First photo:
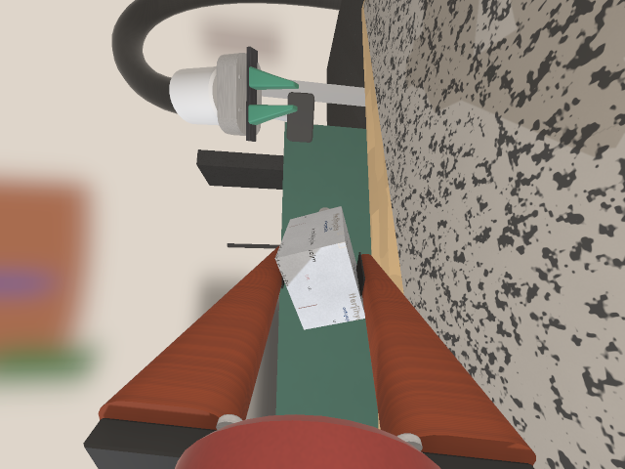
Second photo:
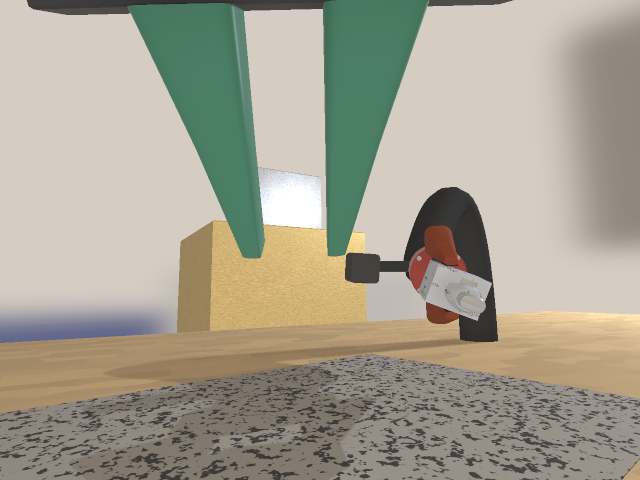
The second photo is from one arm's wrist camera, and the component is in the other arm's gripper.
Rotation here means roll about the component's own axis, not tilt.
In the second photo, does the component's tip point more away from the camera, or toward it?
Toward
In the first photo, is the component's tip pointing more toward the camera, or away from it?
Away
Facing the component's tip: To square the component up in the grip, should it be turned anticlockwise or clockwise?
Anticlockwise
